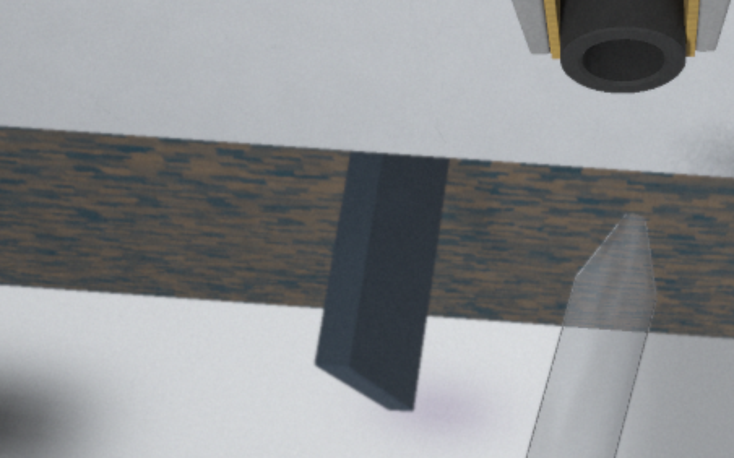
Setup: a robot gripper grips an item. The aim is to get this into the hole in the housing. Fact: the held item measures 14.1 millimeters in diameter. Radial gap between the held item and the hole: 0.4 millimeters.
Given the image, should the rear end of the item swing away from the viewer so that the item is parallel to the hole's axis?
no

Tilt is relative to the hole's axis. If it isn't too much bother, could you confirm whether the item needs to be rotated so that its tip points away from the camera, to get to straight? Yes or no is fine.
Yes

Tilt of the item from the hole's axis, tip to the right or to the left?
right

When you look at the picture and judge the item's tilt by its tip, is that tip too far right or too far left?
The tip is too far right.

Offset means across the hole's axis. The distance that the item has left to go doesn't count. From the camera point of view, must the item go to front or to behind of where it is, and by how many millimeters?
To behind, 2.2 mm

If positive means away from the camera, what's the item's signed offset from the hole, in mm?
-2.2 mm

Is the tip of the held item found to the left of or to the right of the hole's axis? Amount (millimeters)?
1.4 mm right
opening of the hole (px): (623, 63)
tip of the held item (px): (635, 217)
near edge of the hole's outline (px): (622, 41)
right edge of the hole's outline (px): (665, 63)
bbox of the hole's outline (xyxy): [582, 41, 664, 84]
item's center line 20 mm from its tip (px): (605, 330)
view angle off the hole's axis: 60°
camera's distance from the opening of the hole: 17.1 cm
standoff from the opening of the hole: 30.1 mm
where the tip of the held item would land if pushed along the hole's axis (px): (631, 57)
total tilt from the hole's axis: 17°
